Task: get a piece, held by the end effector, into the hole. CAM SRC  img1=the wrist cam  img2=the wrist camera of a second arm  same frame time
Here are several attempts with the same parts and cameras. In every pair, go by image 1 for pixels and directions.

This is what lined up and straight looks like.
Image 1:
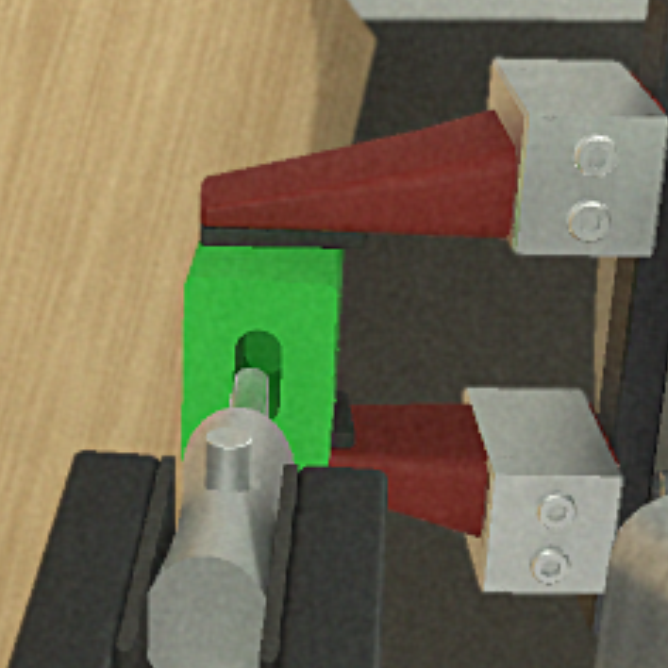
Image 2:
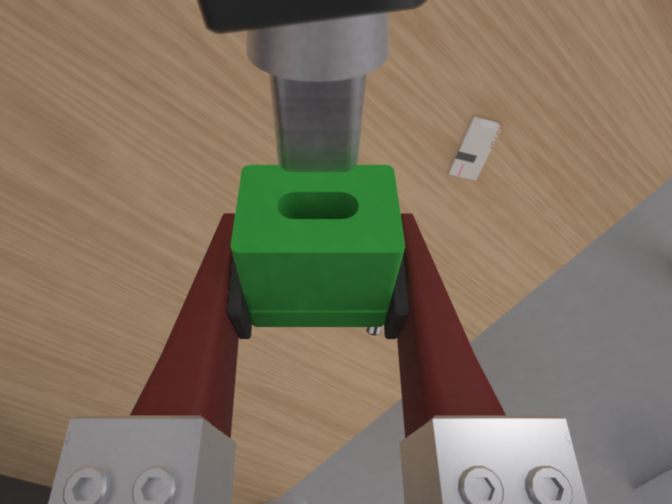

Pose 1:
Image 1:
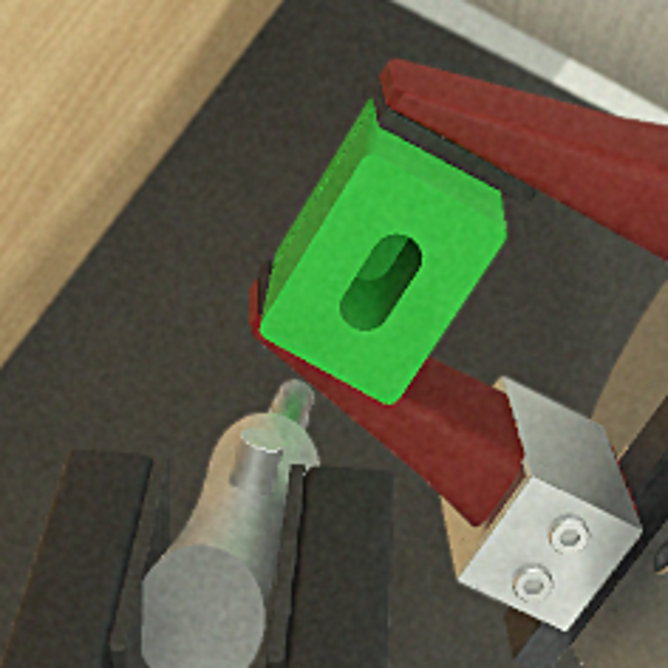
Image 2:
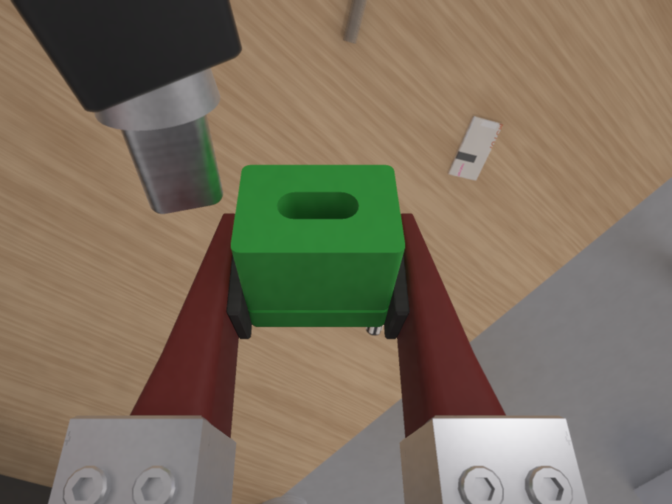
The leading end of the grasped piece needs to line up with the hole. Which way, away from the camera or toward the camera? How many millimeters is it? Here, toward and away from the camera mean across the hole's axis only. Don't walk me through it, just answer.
Toward, 18 mm
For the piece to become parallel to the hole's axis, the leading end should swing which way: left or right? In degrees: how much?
Left, 6°
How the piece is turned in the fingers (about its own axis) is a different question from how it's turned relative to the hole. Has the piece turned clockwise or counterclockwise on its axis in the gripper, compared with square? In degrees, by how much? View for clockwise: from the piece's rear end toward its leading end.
Clockwise, 11°
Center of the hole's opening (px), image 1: (380, 283)
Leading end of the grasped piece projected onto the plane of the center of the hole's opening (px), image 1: (289, 419)

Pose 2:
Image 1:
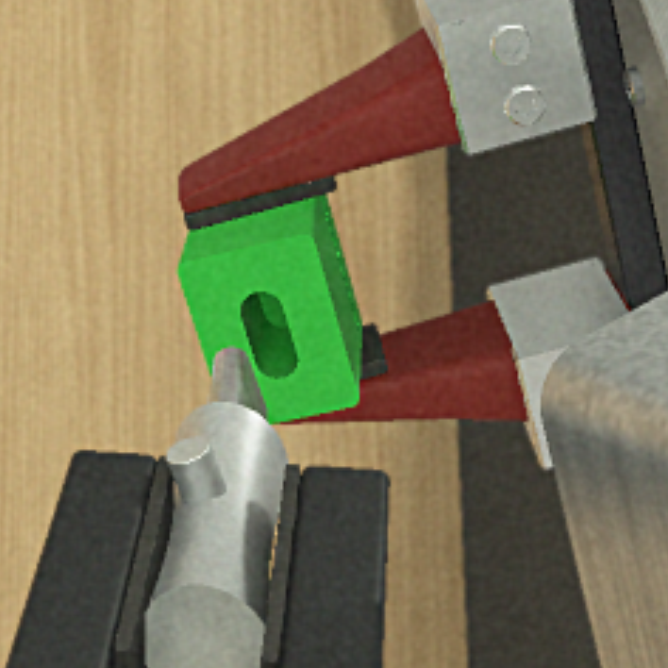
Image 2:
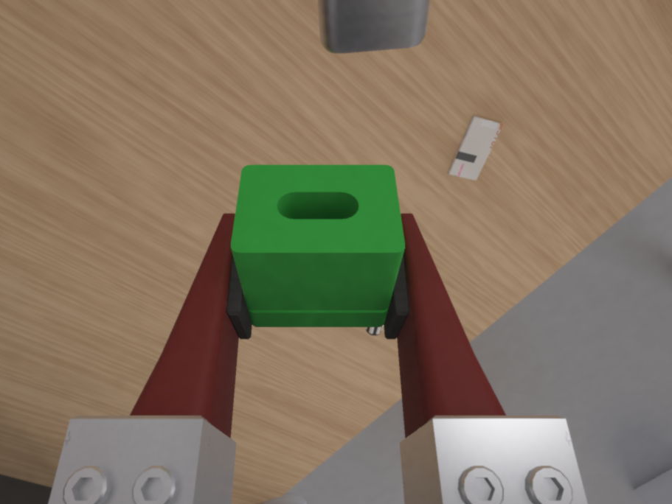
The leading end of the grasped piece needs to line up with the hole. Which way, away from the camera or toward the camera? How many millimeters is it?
Away, 5 mm
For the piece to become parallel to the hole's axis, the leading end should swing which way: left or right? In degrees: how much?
Right, 2°
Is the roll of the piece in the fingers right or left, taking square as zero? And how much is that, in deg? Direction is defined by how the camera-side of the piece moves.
Left, 19°
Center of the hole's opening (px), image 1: (269, 335)
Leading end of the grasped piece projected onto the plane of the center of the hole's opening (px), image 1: (257, 295)

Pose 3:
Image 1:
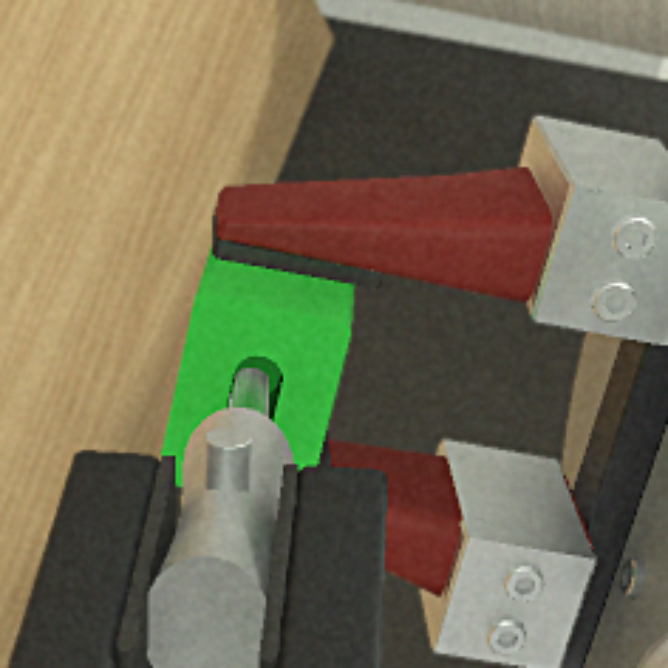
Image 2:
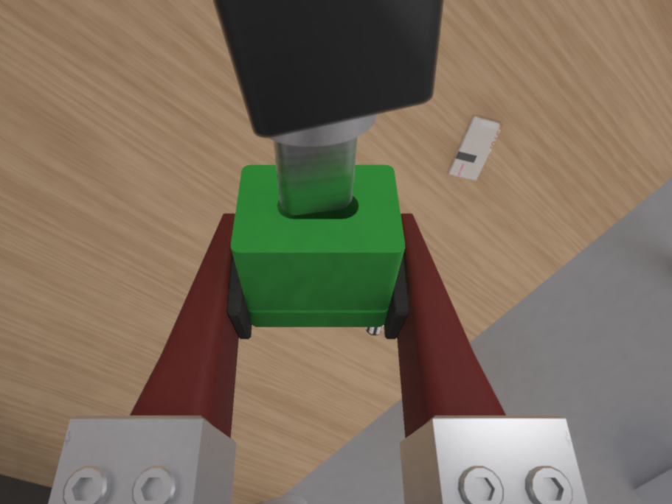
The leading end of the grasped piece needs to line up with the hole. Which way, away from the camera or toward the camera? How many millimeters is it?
0 mm
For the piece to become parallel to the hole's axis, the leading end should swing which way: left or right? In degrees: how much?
0°
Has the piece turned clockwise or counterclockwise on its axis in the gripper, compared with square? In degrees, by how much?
0°
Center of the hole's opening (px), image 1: (251, 405)
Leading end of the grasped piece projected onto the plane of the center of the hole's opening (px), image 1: (251, 407)

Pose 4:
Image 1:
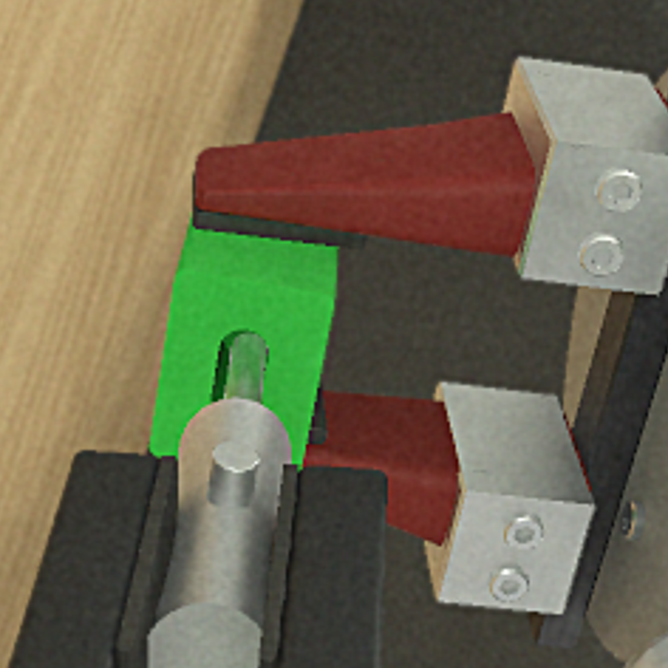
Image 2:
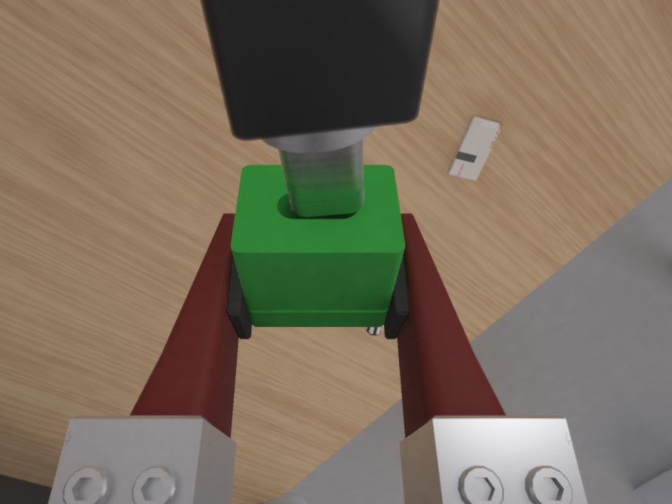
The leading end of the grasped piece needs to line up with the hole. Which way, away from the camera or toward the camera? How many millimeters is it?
Away, 1 mm
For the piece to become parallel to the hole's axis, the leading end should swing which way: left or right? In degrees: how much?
Right, 1°
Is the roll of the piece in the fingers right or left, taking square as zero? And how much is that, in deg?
Right, 6°
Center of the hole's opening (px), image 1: (239, 377)
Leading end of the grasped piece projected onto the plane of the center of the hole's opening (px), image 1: (246, 367)

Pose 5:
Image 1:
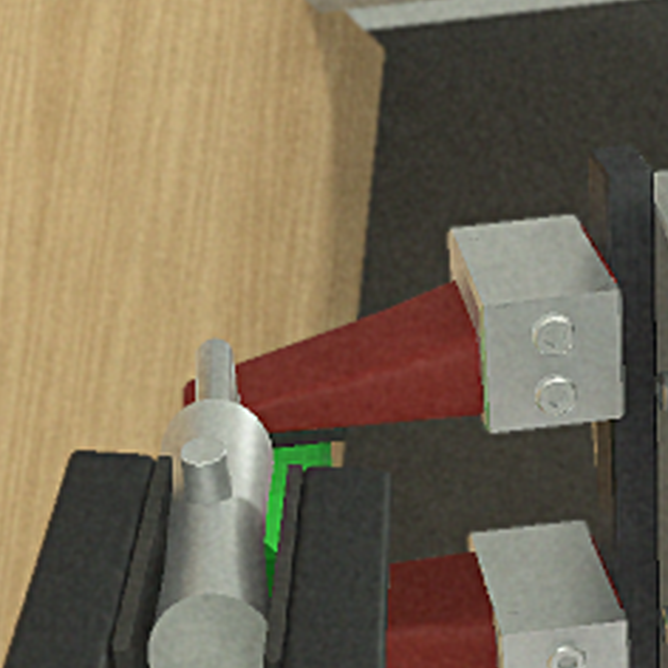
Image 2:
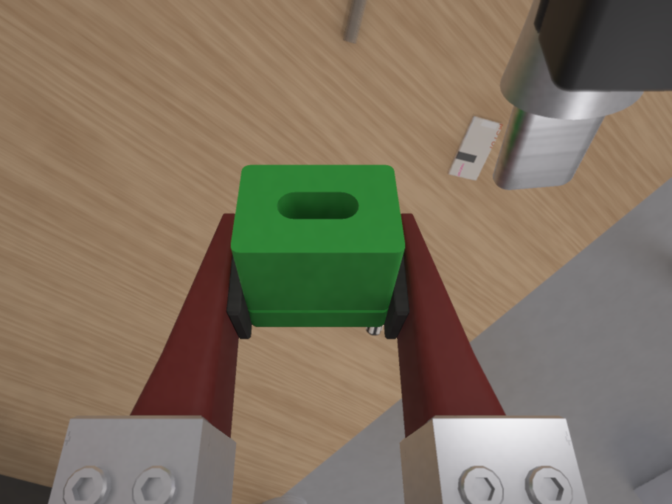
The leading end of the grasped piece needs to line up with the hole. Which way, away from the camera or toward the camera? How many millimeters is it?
Away, 30 mm
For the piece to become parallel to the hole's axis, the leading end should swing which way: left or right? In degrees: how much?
Right, 5°
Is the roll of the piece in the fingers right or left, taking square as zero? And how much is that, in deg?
Left, 7°
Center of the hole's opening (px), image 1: (257, 584)
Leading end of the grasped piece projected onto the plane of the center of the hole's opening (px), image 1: (221, 358)
